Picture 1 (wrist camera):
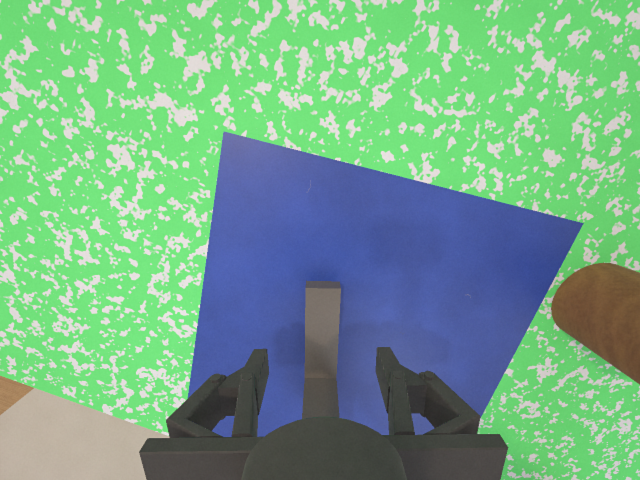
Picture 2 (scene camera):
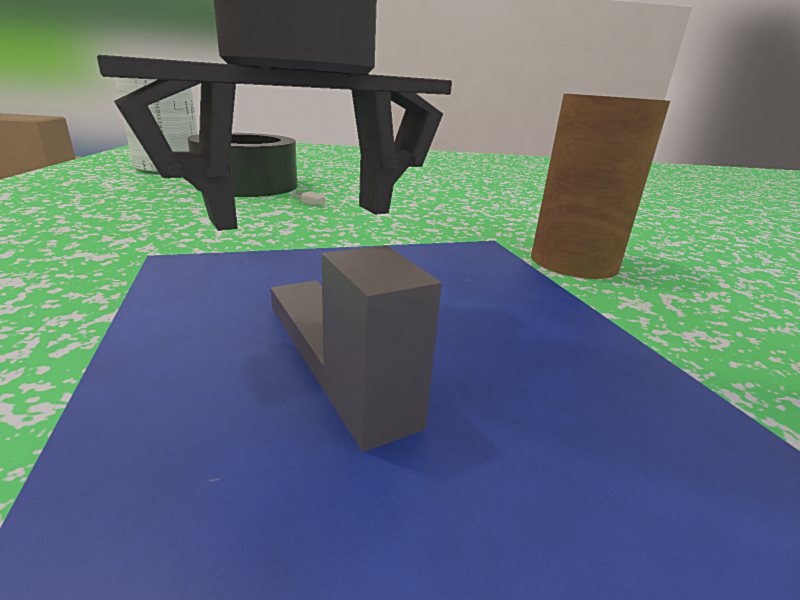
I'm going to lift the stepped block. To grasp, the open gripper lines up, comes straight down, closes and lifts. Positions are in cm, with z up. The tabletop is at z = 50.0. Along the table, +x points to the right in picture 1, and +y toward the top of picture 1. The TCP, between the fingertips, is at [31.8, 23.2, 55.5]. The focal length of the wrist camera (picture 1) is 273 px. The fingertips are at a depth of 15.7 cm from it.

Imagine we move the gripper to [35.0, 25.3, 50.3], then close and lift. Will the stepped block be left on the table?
Yes.

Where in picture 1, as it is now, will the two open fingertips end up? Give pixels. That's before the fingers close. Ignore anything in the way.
[323, 286] and [407, 285]

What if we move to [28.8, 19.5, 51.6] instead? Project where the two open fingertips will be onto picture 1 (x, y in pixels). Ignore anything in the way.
[239, 365] and [322, 363]

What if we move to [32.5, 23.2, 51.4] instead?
[288, 320] and [375, 319]
